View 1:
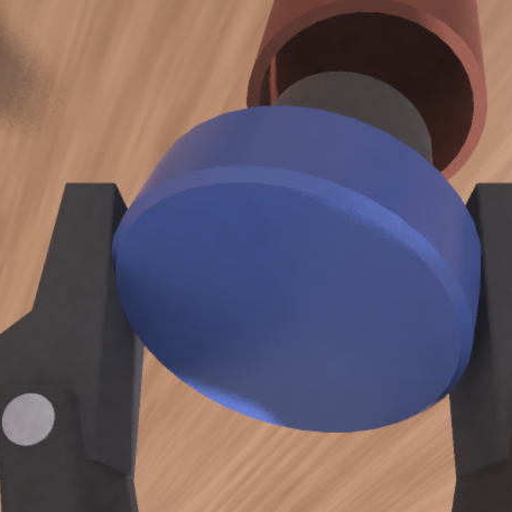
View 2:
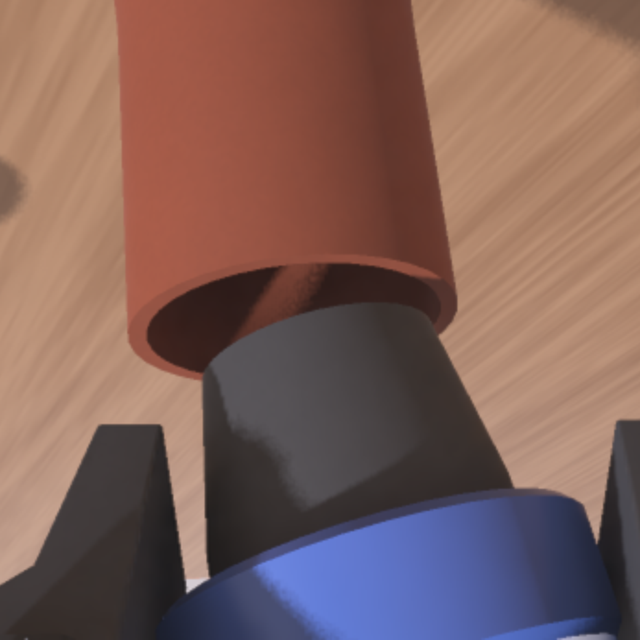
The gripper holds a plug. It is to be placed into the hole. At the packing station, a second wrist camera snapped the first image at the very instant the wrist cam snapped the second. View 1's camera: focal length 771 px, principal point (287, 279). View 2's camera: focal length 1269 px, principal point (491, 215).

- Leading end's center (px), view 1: (346, 147)
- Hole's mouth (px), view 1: (364, 113)
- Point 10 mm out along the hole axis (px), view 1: (359, 159)
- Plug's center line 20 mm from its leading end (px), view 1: (308, 251)
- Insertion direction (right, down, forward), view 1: [0.12, -0.70, 0.71]
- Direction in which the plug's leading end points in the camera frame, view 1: [0.26, -0.68, 0.68]
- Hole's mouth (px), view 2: (296, 326)
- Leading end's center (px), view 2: (319, 357)
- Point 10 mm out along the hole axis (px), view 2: (306, 428)
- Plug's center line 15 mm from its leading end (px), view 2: (360, 515)
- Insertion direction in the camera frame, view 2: [-0.16, -0.88, 0.44]
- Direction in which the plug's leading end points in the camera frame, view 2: [-0.29, -0.86, 0.43]
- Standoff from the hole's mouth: 4 mm
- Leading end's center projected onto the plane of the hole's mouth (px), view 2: (314, 314)
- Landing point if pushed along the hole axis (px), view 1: (349, 128)
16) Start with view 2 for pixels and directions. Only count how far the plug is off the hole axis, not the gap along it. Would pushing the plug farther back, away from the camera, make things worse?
No
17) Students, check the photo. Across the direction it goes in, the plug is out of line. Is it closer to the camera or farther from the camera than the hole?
Closer
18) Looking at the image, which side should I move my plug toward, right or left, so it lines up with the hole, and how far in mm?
Left, 2 mm
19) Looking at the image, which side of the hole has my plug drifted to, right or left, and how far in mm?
Right, 2 mm
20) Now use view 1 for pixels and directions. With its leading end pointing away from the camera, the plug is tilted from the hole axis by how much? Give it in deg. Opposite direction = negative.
-1
